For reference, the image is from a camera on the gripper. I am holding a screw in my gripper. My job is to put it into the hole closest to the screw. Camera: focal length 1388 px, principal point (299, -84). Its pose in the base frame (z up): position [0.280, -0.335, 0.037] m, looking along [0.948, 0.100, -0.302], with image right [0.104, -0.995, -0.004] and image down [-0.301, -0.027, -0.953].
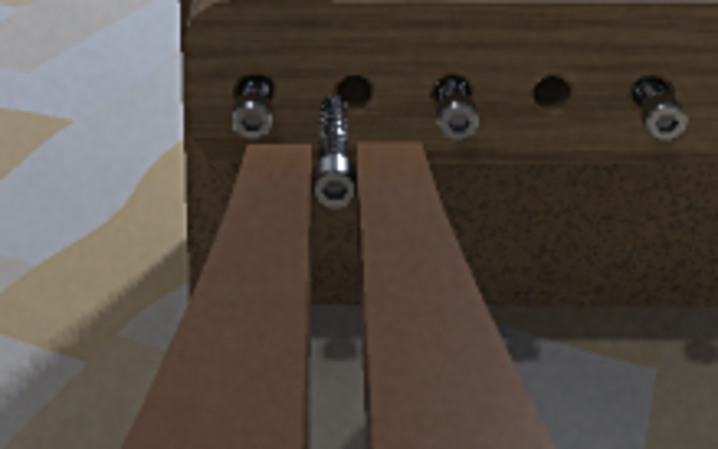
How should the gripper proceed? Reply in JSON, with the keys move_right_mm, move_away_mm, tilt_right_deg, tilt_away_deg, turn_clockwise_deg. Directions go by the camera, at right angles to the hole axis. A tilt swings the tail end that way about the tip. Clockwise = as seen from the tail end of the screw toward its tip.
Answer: {"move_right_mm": 2.5, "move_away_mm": 2.0, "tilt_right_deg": 0, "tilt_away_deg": -3, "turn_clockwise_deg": 0}
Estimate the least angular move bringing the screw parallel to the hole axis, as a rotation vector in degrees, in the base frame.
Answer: [0, 3, 0]
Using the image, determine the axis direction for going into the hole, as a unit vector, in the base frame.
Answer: [1.00, 0.09, 0.00]
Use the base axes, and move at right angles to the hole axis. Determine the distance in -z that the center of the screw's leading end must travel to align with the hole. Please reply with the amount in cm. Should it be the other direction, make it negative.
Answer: 0.20
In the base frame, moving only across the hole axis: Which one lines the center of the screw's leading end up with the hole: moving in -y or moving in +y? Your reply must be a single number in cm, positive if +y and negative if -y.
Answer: -0.25
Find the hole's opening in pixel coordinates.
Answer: (354, 94)
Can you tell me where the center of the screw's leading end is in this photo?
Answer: (333, 105)
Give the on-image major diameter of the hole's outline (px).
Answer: 38 px
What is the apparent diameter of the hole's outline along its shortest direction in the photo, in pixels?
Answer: 34 px
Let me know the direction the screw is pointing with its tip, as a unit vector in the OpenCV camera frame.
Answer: [0.01, -0.35, 0.94]
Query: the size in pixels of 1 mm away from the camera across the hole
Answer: 7.7
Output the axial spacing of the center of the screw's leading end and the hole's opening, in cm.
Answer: 0.72 cm
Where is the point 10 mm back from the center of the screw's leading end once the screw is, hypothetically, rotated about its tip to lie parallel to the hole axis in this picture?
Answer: (333, 146)
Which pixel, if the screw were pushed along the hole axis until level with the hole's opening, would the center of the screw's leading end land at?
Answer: (332, 79)
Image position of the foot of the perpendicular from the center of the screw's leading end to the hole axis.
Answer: (355, 121)
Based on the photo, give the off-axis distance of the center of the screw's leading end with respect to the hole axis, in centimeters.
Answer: 0.32 cm
